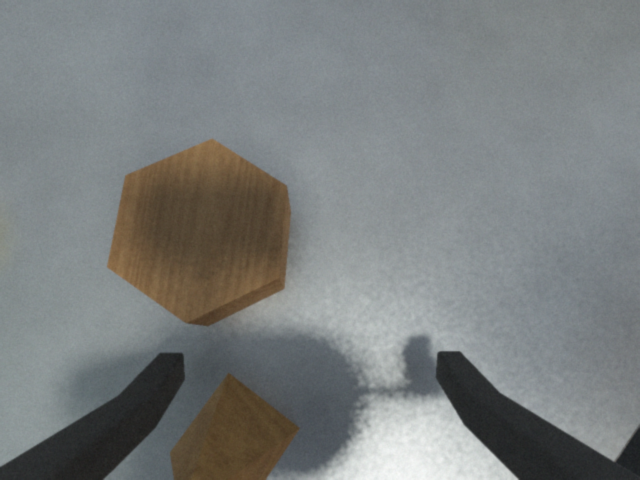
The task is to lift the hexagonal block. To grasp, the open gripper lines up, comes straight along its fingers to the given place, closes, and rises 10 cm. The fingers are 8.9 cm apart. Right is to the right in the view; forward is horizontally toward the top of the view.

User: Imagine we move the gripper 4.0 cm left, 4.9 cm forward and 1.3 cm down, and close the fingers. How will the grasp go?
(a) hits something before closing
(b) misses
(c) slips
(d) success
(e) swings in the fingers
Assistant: d
